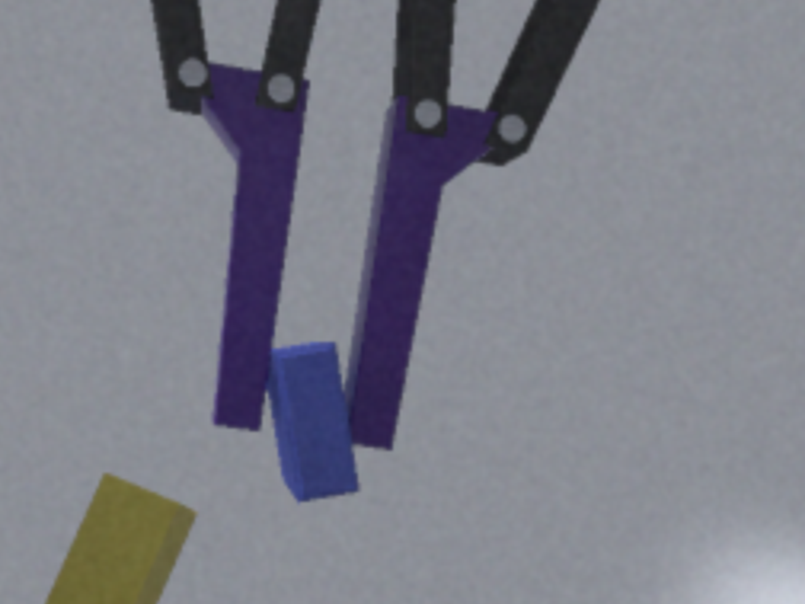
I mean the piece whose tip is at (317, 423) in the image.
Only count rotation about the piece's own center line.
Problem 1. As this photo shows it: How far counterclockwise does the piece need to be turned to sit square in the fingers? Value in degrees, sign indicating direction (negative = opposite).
-18
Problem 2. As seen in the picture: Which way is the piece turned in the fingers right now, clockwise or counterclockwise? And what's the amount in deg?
18° counterclockwise
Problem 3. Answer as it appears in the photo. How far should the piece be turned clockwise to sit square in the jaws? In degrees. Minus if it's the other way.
18
